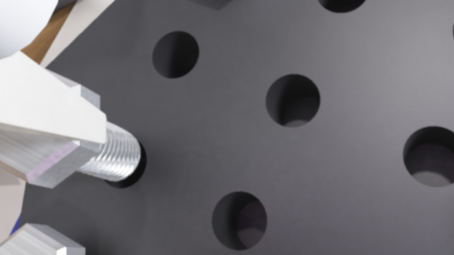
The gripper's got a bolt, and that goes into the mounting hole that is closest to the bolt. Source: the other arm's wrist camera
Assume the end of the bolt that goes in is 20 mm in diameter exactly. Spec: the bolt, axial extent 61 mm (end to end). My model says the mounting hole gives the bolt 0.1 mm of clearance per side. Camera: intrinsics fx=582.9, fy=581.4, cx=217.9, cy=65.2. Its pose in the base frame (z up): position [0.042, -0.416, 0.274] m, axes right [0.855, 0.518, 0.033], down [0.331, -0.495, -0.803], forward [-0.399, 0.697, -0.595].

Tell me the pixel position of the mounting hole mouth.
(122, 162)

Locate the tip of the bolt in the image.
(117, 155)

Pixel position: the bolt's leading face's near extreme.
(137, 162)

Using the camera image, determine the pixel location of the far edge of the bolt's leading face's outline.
(98, 148)

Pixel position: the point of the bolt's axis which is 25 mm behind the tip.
(86, 143)

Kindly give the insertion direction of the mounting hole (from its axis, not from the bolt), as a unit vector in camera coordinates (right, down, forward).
[0.30, 0.31, 0.90]

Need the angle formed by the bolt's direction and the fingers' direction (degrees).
2°

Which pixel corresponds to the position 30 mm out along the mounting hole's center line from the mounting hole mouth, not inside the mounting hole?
(83, 148)

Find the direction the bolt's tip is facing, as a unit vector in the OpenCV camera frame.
[0.27, 0.31, 0.91]

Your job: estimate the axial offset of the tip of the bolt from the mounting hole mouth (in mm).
3 mm

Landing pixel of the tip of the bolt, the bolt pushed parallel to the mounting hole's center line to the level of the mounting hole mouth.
(120, 156)

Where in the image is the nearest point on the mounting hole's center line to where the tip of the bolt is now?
(119, 160)

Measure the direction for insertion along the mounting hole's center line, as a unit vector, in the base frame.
[0.00, 0.63, -0.77]

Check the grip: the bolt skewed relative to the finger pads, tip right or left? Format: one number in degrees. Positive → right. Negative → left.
-2

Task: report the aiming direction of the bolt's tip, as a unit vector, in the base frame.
[-0.03, 0.62, -0.78]

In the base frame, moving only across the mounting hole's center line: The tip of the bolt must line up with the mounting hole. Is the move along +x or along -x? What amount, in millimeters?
+x, 2 mm

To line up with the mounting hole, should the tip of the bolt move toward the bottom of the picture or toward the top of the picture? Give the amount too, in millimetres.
down, 2 mm

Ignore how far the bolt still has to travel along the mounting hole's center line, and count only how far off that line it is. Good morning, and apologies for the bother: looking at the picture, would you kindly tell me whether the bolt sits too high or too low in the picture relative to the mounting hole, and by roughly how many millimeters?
Too high, by 2 mm

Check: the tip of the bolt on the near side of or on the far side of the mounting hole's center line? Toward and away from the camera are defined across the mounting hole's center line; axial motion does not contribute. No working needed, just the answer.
far side
